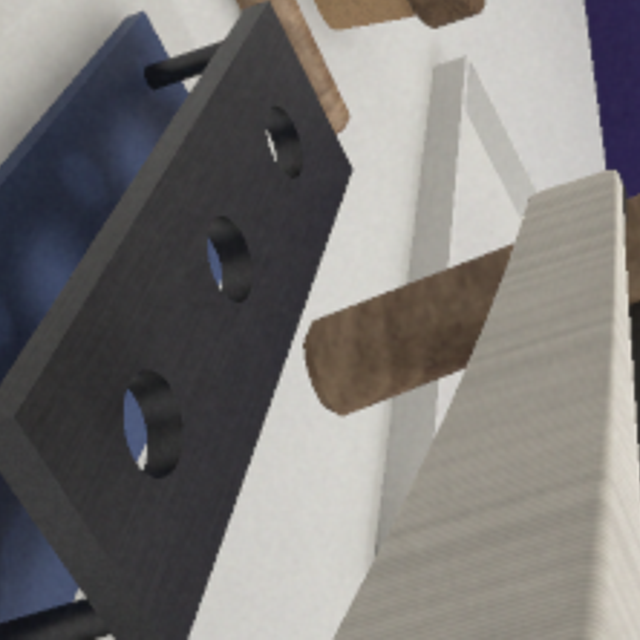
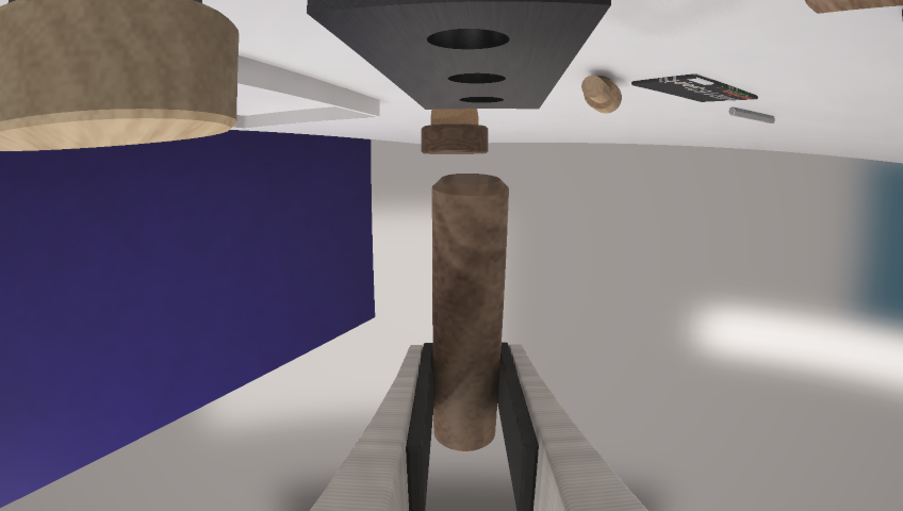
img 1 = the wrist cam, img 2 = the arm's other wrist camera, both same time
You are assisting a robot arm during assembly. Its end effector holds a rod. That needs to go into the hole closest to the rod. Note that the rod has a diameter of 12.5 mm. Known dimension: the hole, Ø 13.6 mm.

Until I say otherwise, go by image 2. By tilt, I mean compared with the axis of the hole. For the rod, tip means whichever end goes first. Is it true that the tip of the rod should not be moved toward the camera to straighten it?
Yes
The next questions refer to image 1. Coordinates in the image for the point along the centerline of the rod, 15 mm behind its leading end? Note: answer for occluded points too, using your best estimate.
(430, 328)
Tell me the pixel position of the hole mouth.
(154, 423)
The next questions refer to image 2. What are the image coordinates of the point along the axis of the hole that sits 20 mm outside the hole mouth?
(468, 159)
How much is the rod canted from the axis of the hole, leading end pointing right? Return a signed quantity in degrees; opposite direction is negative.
1
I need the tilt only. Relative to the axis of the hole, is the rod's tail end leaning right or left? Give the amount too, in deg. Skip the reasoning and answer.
left, 1 degree
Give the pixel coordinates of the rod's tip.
(470, 178)
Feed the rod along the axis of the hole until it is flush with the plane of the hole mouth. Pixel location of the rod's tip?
(469, 39)
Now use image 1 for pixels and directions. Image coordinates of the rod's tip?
(318, 372)
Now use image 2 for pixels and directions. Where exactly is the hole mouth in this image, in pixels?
(468, 39)
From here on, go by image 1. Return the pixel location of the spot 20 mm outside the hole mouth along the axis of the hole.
(297, 379)
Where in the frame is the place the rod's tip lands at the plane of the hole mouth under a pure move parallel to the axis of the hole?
(152, 422)
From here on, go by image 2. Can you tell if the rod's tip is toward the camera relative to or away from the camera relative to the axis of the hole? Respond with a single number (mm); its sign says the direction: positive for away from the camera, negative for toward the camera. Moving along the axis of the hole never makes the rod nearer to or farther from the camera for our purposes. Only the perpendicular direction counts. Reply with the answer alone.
-0.2
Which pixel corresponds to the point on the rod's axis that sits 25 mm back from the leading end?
(467, 317)
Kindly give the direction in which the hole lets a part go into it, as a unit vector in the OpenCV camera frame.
[0.00, -0.99, -0.17]
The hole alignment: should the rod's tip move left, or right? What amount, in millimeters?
left, 0.3 mm
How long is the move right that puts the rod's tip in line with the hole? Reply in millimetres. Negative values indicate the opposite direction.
-0.3
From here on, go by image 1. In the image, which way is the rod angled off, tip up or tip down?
Tip down
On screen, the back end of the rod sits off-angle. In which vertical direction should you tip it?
Down
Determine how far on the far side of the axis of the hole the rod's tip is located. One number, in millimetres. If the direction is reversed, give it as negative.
-0.3
